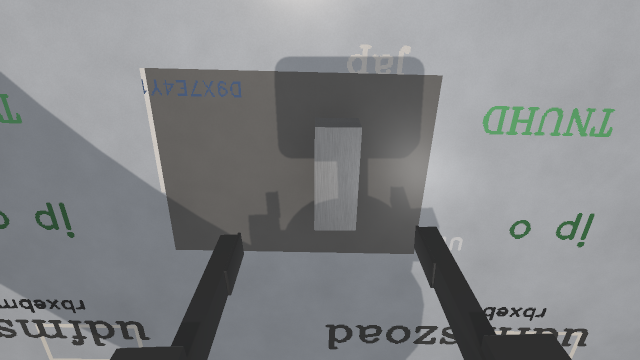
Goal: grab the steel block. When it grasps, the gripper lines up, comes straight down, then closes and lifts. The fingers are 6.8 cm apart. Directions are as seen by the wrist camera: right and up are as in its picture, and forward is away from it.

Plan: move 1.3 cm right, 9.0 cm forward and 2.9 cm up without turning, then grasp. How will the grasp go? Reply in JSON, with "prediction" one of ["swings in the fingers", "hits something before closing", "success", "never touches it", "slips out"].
{"prediction": "success"}
